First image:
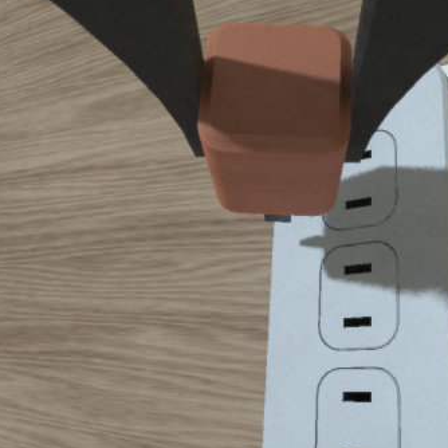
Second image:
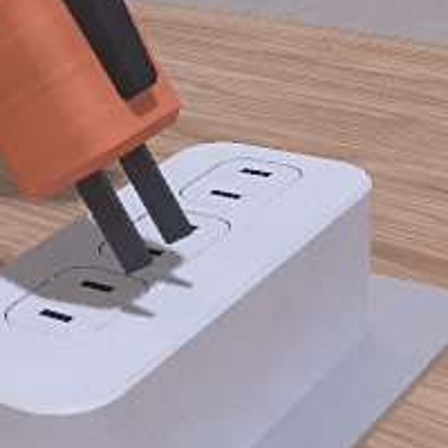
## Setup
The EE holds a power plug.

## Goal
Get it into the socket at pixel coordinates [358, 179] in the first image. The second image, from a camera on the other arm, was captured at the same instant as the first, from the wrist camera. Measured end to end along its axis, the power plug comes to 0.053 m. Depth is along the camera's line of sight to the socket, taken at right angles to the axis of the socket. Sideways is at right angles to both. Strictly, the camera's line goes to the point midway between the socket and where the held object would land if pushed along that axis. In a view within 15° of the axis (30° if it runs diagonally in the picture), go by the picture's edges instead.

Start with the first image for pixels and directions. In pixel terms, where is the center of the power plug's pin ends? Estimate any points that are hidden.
(279, 195)

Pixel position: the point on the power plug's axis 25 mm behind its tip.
(278, 151)

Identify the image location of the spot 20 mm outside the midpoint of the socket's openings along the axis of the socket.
(319, 148)

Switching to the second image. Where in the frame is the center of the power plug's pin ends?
(161, 253)

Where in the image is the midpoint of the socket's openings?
(77, 300)

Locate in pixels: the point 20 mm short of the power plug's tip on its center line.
(105, 155)

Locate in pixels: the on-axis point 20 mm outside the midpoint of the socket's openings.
(66, 202)

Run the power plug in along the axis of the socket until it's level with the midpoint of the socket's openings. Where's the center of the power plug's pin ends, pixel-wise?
(165, 307)

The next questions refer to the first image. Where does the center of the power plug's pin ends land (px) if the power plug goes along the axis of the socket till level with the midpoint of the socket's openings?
(301, 209)

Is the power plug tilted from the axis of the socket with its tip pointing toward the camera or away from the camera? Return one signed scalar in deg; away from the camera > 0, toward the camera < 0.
25

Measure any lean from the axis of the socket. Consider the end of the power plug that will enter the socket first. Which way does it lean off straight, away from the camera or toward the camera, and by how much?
Away from the camera, 25°

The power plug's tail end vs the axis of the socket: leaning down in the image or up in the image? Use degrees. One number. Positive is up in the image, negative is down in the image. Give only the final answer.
20

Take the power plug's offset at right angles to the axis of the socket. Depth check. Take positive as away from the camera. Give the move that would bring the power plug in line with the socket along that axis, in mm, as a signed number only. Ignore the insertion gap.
-9.0

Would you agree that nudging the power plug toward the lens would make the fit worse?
No

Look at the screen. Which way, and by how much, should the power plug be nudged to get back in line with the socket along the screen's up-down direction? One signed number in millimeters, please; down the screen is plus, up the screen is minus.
-14.5 mm

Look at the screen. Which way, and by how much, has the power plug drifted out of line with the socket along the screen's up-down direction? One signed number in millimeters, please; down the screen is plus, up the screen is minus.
+14.5 mm
